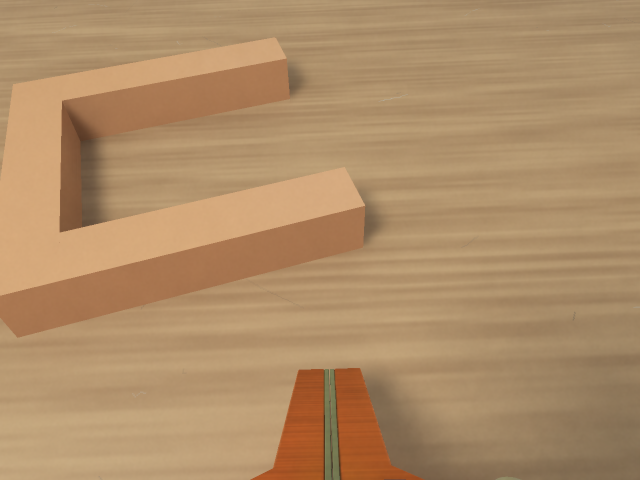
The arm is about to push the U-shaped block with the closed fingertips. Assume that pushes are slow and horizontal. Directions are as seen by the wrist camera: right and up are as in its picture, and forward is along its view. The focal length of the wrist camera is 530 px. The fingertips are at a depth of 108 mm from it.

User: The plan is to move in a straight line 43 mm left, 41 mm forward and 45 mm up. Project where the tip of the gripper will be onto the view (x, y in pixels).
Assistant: (175, 206)

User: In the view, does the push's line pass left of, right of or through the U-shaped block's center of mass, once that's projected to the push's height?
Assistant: Through it

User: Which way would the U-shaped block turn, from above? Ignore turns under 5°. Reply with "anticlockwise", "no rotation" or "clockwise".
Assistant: no rotation

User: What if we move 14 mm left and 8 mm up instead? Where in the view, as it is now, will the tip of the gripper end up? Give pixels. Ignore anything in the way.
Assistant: (261, 374)
